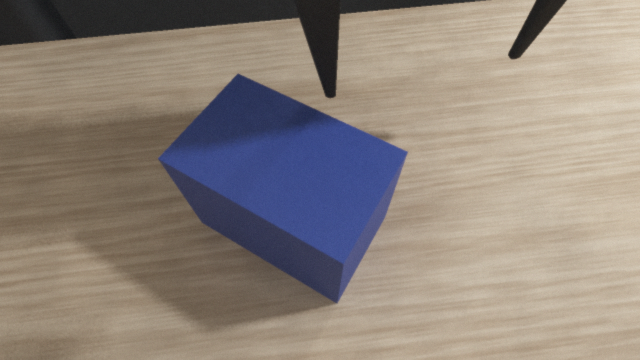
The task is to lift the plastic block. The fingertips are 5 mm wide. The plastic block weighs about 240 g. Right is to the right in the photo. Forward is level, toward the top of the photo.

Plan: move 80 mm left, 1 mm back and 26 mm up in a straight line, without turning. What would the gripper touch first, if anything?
Nothing
